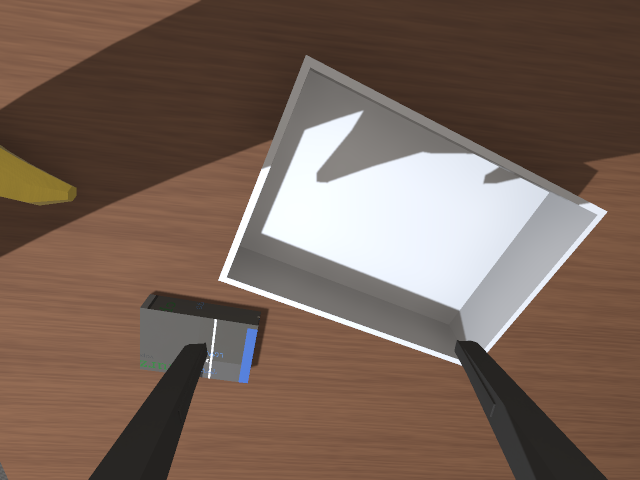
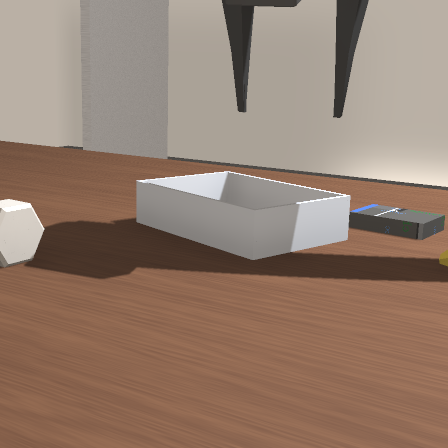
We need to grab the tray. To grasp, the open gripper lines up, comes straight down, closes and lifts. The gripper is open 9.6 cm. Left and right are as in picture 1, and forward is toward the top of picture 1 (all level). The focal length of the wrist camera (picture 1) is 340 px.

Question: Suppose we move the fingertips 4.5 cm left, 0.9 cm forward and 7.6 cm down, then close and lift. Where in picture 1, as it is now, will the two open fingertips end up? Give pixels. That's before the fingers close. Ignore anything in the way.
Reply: (159, 243) and (328, 243)

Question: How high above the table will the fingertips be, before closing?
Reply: 5.1 cm

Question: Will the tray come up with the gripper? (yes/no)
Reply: no

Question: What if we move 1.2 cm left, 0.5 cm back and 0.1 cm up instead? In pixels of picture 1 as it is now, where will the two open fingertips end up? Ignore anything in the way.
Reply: (176, 361) and (423, 358)

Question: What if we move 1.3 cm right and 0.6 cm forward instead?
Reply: (240, 334) and (491, 331)
